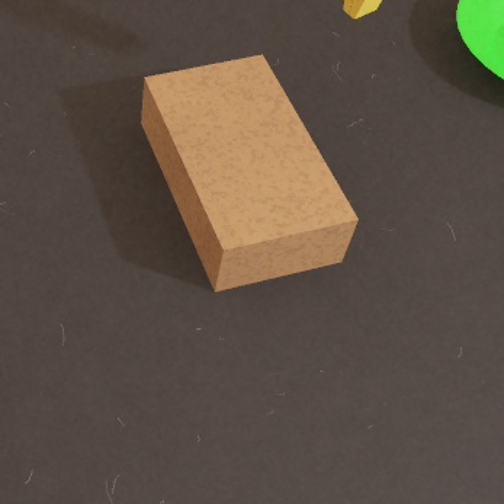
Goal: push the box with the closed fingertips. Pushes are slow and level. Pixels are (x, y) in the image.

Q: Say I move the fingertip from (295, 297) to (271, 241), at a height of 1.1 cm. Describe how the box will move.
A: It slides along with almost no turn.
